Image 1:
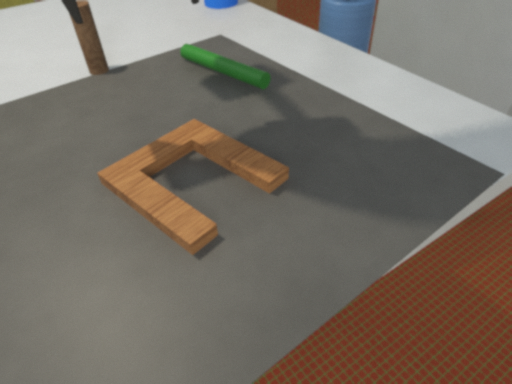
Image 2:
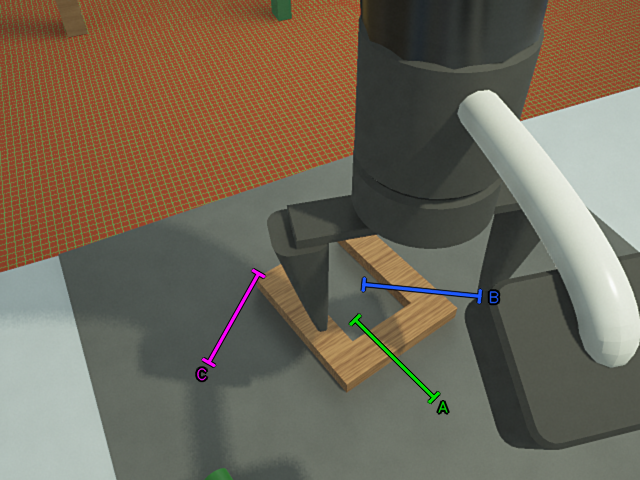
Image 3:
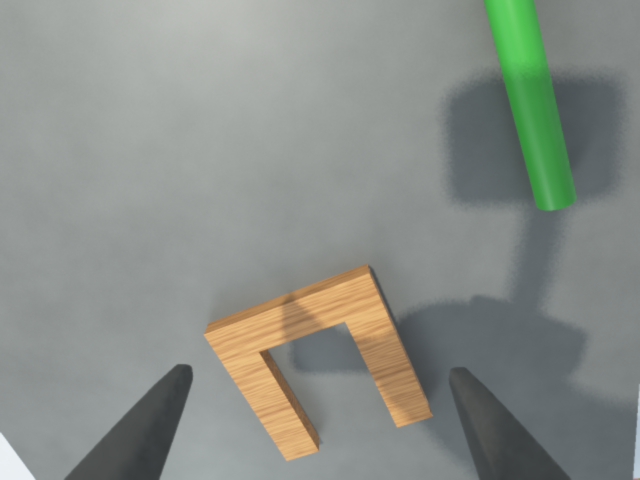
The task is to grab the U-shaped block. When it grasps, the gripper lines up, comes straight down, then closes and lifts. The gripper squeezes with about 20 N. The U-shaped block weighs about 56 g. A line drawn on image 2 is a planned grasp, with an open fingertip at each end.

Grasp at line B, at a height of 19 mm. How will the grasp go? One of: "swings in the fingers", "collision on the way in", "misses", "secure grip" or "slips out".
misses
